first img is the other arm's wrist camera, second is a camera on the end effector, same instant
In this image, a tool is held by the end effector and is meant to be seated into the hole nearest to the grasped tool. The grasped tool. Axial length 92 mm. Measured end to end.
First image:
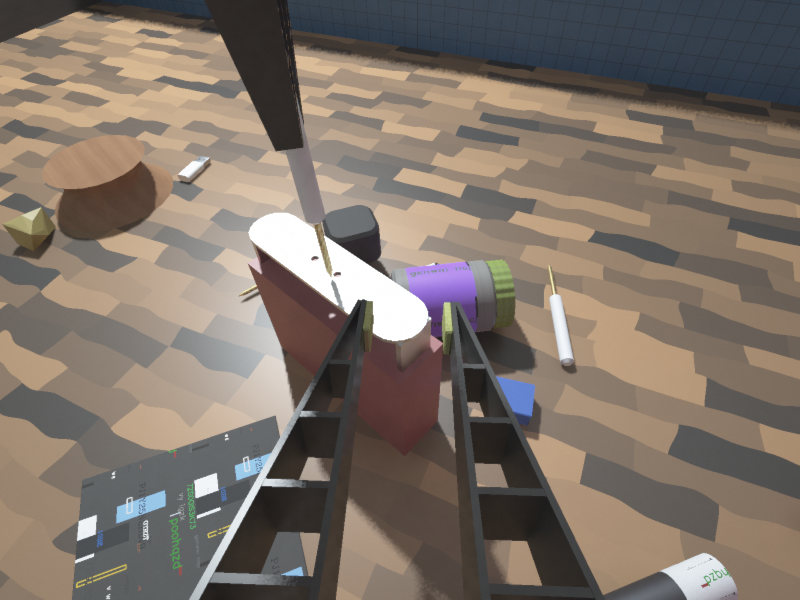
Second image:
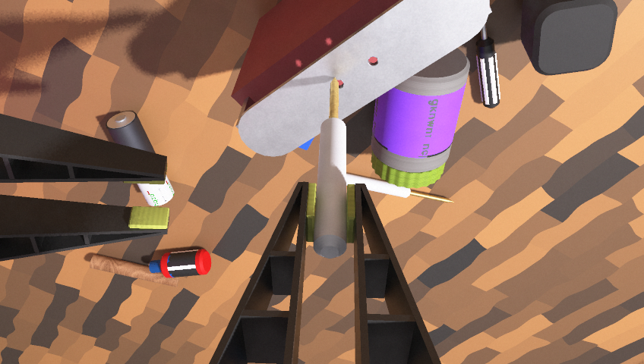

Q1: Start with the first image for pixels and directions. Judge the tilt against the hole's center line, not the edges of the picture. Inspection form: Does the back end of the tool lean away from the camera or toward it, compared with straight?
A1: The back end leans 2° away from the camera.

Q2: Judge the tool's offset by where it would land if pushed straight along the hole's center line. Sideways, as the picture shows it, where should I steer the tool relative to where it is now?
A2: Further right

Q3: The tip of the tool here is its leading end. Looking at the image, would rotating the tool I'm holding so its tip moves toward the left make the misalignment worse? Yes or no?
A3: No

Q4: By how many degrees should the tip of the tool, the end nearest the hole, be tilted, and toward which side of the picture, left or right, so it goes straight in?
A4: 2° to the left

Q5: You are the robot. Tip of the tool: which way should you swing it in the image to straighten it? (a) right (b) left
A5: b

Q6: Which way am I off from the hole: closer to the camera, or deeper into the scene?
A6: Closer to the camera.
